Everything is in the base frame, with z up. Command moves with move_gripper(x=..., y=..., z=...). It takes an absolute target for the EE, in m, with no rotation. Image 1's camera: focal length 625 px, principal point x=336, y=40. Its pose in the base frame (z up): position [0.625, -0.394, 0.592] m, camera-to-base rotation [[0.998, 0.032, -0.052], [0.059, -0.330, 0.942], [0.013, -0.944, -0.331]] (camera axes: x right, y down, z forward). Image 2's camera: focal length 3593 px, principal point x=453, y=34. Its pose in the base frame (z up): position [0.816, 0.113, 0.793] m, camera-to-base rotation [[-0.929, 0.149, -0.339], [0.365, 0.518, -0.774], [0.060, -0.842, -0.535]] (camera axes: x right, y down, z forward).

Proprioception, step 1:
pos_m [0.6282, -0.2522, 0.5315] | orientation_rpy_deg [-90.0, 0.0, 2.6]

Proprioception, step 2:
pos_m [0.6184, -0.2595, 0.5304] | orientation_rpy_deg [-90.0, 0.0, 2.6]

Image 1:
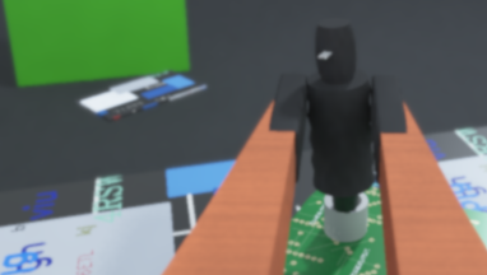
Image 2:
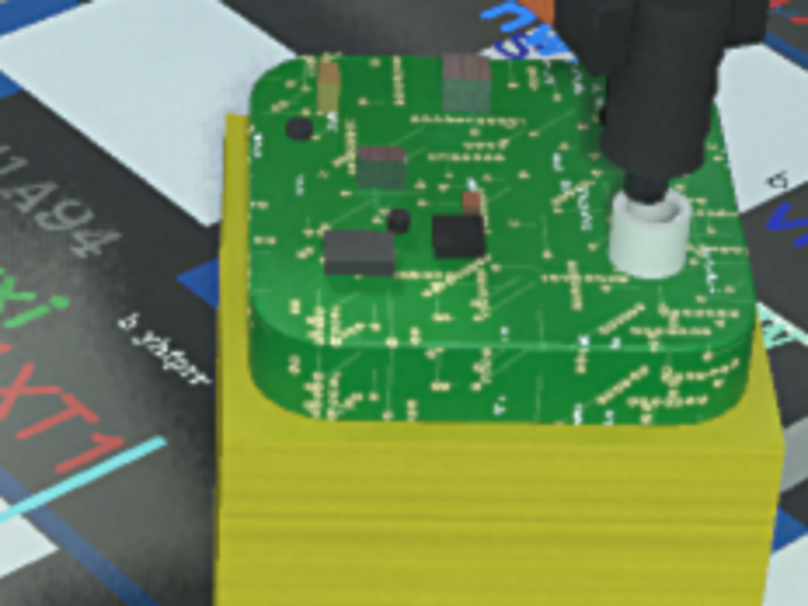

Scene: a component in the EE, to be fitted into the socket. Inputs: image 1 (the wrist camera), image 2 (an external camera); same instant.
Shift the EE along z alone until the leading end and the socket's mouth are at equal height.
move_gripper(x=0.6184, y=-0.2595, z=0.5300)
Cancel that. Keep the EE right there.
move_gripper(x=0.6184, y=-0.2595, z=0.5304)
